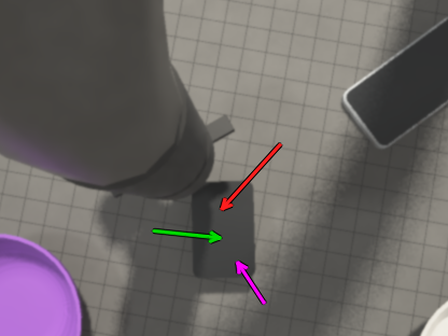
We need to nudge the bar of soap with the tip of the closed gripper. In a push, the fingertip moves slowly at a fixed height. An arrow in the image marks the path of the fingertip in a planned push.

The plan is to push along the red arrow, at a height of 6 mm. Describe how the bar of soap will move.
It slides, and turns counterclockwise by about 20° (seen from above).
